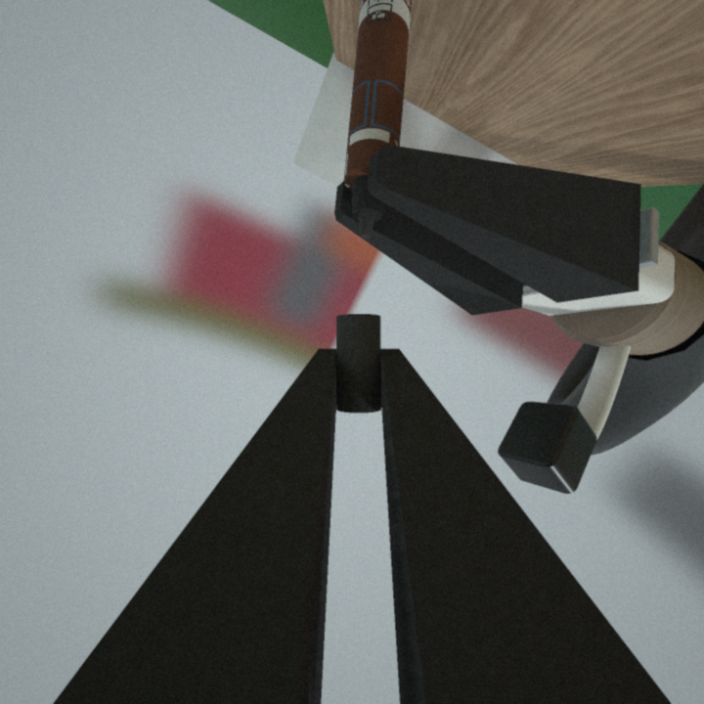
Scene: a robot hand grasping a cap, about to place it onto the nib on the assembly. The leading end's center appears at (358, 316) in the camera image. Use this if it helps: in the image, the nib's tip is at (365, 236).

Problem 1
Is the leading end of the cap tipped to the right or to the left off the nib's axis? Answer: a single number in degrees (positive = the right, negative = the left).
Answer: -5

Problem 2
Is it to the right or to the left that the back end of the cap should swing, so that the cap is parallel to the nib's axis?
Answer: Left

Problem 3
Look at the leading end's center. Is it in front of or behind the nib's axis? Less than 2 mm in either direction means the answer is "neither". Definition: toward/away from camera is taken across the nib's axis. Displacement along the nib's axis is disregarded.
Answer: Behind

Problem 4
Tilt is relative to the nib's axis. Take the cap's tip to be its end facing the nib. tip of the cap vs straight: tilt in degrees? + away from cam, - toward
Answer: -5°

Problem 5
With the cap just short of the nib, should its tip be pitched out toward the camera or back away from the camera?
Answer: Back away from the camera
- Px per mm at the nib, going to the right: 3.0
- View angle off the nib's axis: 67°
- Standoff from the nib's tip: 26.7 mm
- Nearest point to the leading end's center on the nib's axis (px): (358, 314)
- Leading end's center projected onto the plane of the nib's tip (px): (365, 240)
